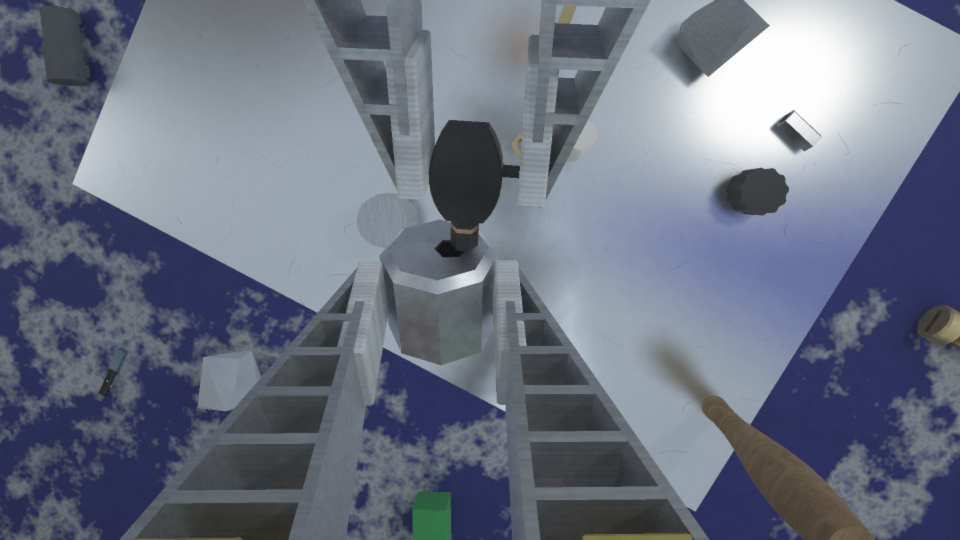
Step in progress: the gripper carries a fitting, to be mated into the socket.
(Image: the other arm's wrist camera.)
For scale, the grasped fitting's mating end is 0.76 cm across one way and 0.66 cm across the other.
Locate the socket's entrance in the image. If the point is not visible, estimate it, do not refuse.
(450, 248)

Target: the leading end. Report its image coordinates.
(464, 244)

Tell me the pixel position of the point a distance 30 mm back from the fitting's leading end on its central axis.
(467, 140)

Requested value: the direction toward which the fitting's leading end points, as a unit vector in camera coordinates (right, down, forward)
[-0.04, 0.83, 0.56]

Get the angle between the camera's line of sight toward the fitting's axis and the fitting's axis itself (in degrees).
59°

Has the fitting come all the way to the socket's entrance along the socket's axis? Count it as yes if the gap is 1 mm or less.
Yes

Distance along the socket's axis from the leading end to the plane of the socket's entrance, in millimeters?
1 mm

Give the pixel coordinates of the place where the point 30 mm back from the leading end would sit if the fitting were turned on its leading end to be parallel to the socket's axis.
(462, 145)

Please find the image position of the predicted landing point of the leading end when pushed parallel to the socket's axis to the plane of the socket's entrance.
(464, 247)

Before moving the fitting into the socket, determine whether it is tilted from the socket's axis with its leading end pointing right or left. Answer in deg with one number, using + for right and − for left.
-2

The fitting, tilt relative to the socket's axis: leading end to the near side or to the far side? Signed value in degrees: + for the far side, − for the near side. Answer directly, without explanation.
-5

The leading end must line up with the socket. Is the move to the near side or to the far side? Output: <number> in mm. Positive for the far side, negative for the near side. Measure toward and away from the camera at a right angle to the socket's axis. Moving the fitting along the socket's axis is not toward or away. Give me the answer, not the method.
0

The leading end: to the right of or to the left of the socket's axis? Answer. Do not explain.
Right

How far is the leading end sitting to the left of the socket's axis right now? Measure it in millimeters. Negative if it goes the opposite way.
-4

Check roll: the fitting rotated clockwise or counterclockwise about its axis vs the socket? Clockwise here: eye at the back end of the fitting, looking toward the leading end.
Clockwise

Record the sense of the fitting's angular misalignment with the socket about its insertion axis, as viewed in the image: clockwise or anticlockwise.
clockwise
